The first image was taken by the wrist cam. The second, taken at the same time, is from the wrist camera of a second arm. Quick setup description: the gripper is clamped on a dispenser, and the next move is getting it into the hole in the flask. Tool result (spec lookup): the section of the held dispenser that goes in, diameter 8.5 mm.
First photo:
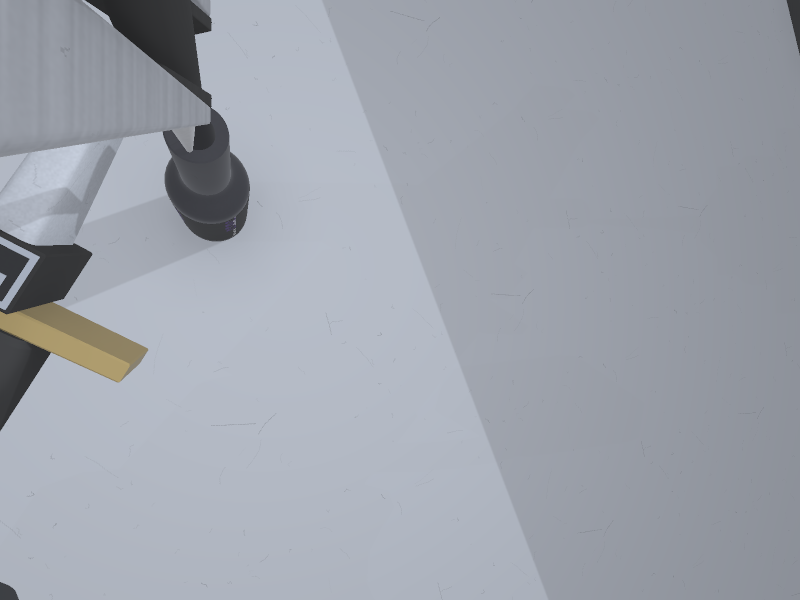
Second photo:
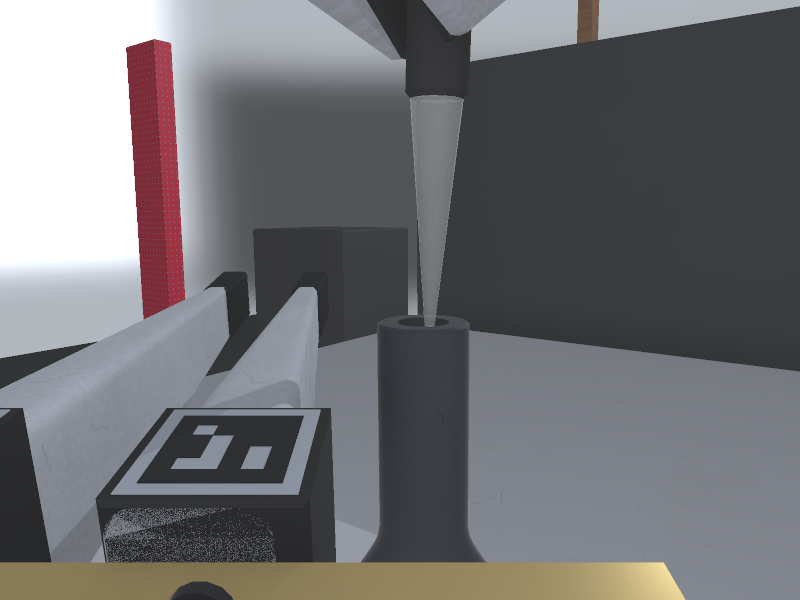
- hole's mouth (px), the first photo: [196, 132]
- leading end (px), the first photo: [189, 149]
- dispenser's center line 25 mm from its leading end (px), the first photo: [179, 115]
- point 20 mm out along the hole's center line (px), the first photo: [189, 100]
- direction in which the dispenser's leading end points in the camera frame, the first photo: [-0.36, -0.03, 0.93]
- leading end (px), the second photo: [429, 325]
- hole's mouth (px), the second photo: [423, 321]
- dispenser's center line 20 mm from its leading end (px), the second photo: [433, 205]
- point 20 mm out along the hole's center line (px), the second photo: [423, 206]
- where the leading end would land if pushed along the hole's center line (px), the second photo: [429, 326]
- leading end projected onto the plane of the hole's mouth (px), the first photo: [189, 149]
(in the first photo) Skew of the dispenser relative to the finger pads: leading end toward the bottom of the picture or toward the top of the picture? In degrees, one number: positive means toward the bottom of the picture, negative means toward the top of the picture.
-2
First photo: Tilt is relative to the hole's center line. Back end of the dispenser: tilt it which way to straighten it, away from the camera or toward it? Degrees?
Away from the camera, 2°
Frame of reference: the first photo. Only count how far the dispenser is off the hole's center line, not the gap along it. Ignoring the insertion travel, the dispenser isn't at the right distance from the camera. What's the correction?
Move it farther from the camera.
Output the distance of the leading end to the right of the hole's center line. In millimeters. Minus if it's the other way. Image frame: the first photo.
-2.8
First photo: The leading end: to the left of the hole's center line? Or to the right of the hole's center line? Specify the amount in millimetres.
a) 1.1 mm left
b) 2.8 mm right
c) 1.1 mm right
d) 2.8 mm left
d
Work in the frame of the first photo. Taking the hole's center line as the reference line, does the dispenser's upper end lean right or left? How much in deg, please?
0°
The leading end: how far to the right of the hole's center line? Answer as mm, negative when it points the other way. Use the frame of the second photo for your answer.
1.1
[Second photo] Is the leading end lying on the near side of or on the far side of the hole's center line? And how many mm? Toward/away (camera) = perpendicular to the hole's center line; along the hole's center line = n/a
4.8 mm to the near side
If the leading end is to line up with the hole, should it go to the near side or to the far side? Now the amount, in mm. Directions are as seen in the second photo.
4.8 mm to the far side
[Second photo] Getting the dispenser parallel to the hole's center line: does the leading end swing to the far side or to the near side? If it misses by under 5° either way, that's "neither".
neither
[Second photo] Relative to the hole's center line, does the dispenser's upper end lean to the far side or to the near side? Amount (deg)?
1° to the near side
